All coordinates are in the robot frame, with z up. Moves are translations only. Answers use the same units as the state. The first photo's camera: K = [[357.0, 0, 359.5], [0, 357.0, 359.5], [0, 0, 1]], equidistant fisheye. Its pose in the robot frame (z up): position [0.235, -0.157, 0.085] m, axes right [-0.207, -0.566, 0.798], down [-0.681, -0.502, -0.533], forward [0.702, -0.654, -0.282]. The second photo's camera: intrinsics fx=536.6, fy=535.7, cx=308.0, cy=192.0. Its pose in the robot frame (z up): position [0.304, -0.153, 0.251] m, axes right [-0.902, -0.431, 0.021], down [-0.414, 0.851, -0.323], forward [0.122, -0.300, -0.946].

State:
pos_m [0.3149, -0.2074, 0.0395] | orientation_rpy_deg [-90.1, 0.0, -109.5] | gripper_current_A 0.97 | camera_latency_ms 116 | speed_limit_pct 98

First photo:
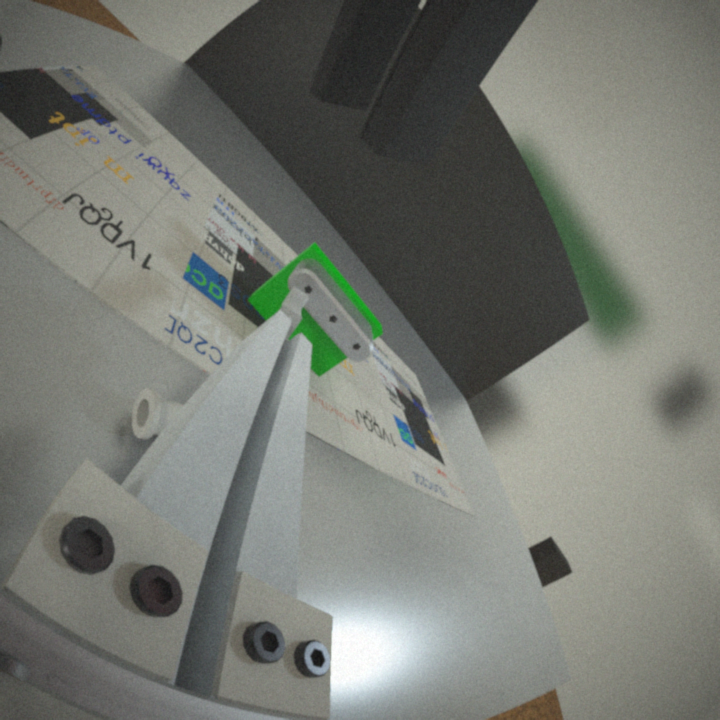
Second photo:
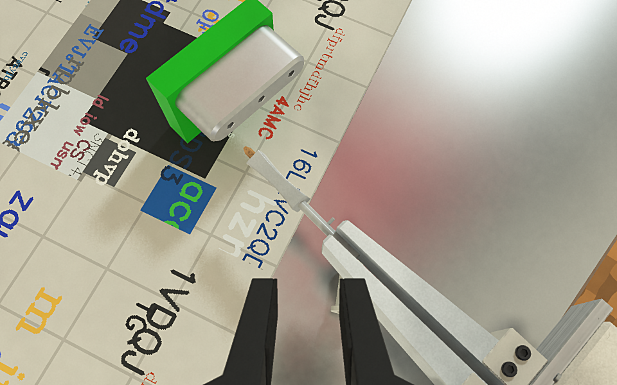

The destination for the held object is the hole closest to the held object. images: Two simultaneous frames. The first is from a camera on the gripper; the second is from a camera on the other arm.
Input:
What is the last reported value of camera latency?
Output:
116 ms
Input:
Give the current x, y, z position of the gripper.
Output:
[0.3149, -0.2074, 0.0395]
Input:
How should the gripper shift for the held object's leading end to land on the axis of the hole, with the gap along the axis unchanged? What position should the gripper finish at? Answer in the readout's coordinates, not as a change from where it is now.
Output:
[0.3141, -0.2096, 0.0416]
